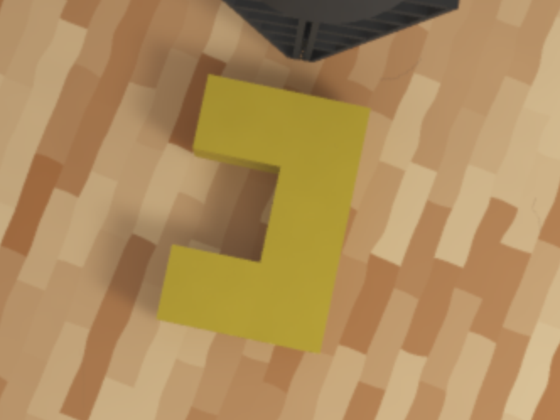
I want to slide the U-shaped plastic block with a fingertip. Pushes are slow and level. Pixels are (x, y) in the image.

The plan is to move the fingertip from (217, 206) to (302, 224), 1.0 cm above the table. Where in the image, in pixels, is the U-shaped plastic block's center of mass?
(273, 218)

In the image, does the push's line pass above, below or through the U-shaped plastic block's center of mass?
Through it

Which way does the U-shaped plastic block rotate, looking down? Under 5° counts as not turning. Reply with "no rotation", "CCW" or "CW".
no rotation
